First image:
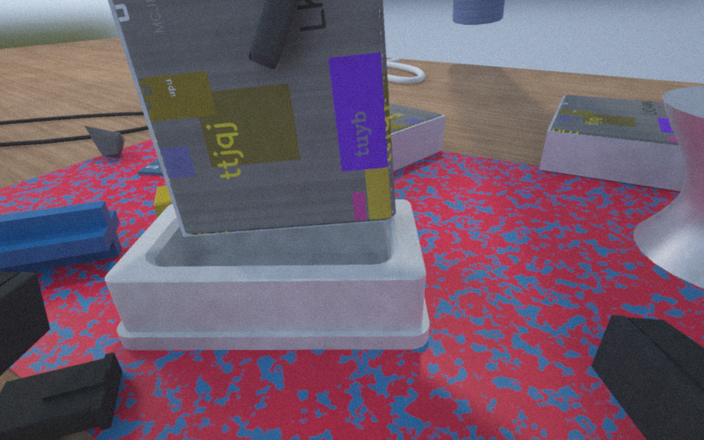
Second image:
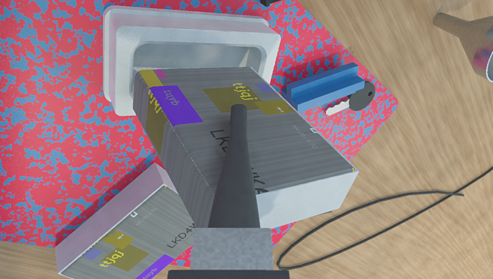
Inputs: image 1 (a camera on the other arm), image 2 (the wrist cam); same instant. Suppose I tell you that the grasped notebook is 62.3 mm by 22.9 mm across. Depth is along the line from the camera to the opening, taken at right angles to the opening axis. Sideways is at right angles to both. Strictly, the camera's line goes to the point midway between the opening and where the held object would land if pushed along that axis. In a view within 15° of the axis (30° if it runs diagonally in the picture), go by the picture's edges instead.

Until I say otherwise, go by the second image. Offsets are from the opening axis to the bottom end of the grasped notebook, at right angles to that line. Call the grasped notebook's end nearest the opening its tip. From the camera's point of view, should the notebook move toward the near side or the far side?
Toward the near side.

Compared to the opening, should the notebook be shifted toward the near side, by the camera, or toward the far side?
Toward the near side, 1.0 mm.

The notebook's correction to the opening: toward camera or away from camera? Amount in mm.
Toward camera, 1.0 mm.

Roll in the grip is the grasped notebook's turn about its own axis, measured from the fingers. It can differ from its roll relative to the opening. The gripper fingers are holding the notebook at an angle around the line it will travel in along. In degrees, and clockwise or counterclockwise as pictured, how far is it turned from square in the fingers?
16 degrees, clockwise

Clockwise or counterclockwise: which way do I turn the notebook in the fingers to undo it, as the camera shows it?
counterclockwise

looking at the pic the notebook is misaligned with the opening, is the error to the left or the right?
to the left

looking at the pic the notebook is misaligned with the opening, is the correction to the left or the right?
to the right

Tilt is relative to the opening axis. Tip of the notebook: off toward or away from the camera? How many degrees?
Toward, 6°
